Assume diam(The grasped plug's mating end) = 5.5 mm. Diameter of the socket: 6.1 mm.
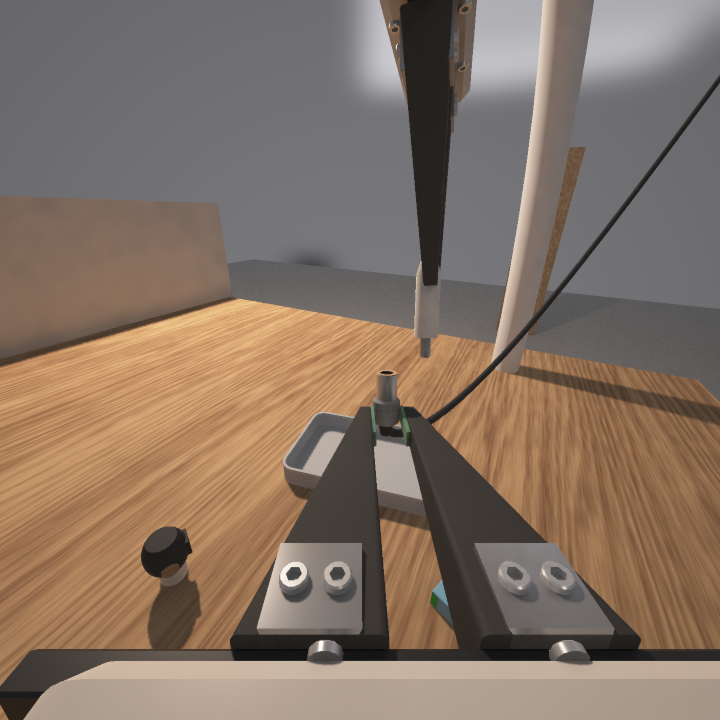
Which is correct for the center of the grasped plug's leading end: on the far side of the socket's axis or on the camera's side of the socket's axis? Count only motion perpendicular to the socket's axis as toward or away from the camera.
Far side

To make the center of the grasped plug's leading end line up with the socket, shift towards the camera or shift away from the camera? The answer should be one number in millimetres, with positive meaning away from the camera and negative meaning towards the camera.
-29.0

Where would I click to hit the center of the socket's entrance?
[386, 372]

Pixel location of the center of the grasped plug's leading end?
[424, 357]

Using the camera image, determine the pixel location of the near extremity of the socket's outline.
[386, 374]

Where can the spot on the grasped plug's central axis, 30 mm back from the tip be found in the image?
[427, 299]

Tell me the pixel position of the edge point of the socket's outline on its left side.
[380, 372]

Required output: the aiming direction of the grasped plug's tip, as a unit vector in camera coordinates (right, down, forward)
[0.00, 0.97, 0.23]

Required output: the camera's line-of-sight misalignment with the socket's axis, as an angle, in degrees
75°

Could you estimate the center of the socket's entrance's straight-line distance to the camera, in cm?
14.3 cm

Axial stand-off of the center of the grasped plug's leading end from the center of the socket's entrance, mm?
1.5 mm

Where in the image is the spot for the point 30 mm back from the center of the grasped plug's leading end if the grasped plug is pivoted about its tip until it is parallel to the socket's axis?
[427, 299]

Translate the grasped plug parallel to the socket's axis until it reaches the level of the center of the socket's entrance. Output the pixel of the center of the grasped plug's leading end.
[424, 359]

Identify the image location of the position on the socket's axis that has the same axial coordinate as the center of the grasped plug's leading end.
[386, 369]

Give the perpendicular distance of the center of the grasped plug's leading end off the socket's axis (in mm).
34.2 mm

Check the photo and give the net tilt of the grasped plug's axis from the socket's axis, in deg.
0°
